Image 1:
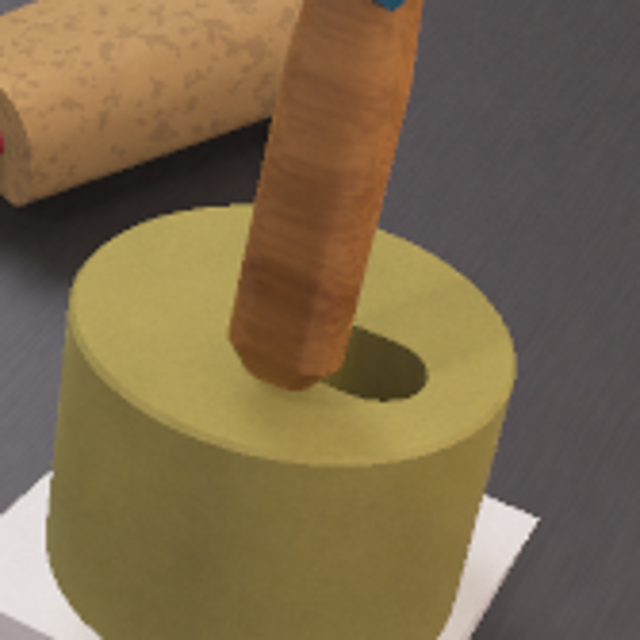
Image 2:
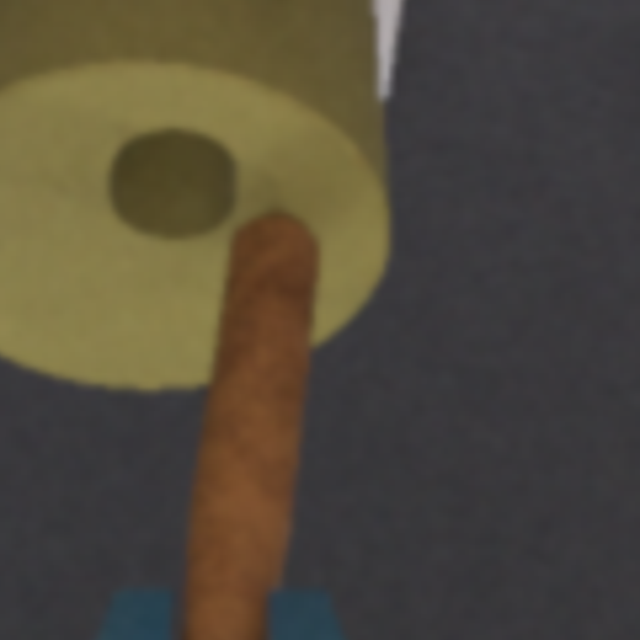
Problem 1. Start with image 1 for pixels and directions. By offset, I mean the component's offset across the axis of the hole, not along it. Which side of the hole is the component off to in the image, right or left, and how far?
Left, 9.8 mm
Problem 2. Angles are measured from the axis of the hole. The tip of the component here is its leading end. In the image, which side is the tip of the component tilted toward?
Left
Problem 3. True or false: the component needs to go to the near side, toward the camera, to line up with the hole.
False
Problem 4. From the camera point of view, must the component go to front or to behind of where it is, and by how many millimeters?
To behind, 10.5 mm
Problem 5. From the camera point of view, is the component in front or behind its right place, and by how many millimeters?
In front, 10.5 mm
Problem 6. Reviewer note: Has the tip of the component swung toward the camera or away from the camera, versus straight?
The tip has swung 6° toward the camera.
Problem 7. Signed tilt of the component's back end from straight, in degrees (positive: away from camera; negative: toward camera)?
+6°
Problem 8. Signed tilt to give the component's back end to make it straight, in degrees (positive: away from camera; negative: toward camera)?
-6°
